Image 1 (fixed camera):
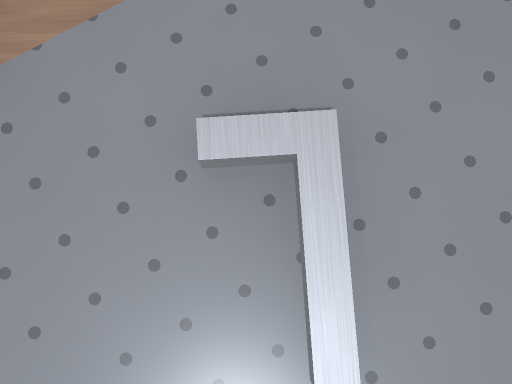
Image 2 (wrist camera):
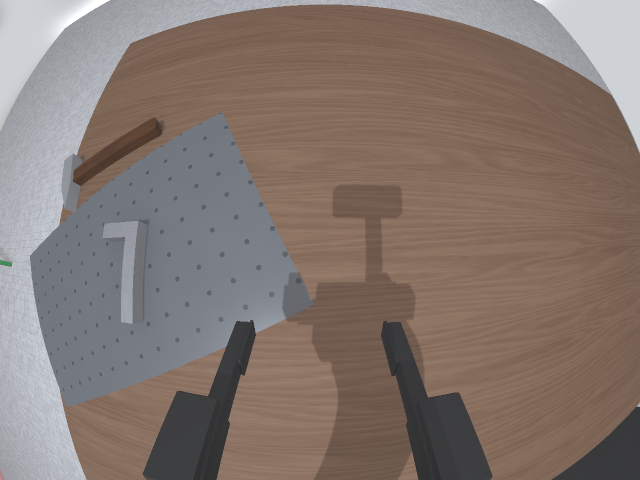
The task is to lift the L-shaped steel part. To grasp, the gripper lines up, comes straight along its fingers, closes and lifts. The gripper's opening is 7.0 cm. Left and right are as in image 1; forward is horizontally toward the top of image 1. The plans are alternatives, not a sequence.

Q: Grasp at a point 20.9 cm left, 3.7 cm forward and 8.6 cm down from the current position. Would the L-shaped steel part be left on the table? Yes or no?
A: No

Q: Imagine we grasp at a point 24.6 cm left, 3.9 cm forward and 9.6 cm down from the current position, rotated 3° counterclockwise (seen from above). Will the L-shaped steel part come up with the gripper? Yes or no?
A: No

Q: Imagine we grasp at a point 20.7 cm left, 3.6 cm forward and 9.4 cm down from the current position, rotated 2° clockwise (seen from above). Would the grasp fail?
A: No

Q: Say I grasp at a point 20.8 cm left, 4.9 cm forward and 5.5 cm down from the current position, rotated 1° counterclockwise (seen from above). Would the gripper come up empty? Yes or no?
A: Yes

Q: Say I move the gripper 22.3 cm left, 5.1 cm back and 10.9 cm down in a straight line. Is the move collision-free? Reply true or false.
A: false

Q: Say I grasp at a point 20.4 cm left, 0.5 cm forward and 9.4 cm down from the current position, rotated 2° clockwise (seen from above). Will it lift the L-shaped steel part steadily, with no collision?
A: Yes

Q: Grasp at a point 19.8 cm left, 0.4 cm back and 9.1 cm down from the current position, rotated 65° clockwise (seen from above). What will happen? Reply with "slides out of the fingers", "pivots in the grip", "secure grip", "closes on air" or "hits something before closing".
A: hits something before closing

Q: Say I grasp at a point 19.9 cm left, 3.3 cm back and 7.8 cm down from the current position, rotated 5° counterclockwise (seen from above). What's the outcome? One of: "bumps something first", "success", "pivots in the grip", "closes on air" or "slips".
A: closes on air
